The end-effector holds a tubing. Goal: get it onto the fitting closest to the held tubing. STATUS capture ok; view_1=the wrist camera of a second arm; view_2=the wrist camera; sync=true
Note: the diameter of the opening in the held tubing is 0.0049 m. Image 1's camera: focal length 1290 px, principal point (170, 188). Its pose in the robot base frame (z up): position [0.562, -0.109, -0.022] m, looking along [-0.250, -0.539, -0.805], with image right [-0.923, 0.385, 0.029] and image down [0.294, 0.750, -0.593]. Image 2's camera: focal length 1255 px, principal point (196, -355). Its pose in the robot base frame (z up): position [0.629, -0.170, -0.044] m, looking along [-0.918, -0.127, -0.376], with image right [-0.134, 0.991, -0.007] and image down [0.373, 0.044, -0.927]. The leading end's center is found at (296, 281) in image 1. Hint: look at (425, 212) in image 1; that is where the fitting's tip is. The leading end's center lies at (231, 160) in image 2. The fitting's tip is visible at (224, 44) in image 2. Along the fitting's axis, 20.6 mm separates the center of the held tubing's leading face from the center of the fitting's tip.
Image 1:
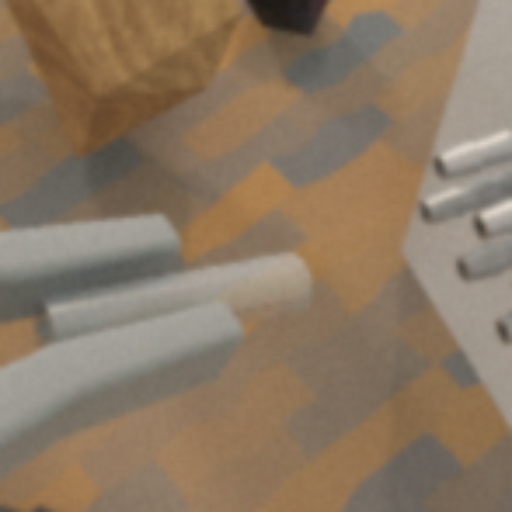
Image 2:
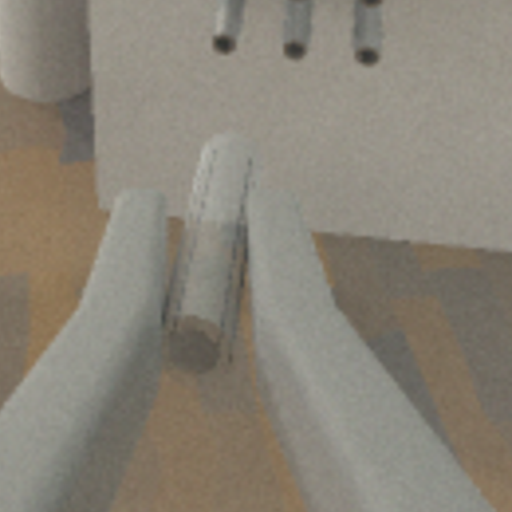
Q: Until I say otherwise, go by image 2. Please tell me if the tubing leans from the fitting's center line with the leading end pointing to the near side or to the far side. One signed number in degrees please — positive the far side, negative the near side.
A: 14

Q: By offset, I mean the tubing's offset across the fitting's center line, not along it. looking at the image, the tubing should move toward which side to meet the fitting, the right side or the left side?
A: the left side

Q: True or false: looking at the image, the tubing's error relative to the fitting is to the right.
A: True

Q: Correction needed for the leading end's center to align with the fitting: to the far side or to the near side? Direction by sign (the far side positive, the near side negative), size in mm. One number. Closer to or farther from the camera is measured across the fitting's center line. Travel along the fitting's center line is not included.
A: 0.0

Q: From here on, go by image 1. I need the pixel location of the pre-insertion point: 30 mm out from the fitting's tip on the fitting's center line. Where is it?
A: (219, 282)

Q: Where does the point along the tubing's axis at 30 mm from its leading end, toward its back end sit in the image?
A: (81, 323)

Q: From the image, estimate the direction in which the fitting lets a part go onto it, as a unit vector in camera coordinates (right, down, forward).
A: [0.92, -0.29, 0.25]

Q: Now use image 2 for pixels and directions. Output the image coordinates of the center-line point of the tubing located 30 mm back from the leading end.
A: (200, 318)

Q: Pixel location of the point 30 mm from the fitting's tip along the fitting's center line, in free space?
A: (194, 214)

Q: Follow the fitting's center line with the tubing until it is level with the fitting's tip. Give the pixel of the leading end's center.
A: (247, 48)

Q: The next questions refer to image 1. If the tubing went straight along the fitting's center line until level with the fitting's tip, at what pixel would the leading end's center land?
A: (437, 233)
